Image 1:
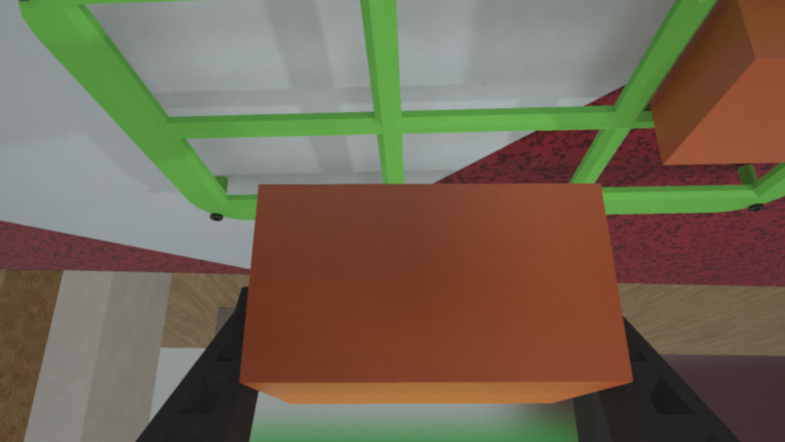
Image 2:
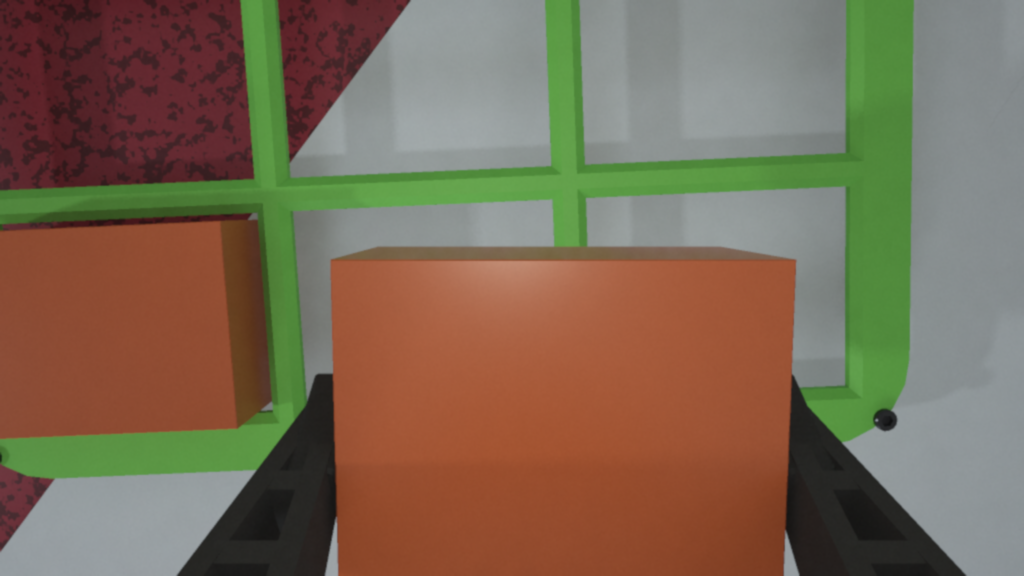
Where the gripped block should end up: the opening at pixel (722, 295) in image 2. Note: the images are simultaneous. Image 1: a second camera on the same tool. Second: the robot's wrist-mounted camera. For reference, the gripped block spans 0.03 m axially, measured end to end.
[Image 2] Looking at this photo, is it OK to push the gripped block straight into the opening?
Not yet. Turn the gripped block 3° anticlockwise, as seen from its rear end. Shift the gripped block 39.7 mm to the right and 8.1 mm toward the top of the picture. Then guide it straight in.
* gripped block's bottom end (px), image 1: (422, 230)
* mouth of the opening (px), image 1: (246, 76)
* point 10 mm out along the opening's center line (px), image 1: (242, 113)
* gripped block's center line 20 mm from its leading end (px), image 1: (425, 335)
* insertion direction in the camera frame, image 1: [0.00, -0.92, 0.38]
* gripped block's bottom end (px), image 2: (548, 375)
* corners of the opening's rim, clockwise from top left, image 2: (587, 197), (854, 186), (853, 389), (593, 401)
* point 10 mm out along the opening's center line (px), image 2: (736, 300)
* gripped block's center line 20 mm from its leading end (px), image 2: (556, 410)
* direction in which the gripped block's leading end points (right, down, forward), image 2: [0.00, -0.10, 0.99]
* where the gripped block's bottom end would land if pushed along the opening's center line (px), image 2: (538, 332)
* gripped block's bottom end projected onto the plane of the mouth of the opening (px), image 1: (418, 53)
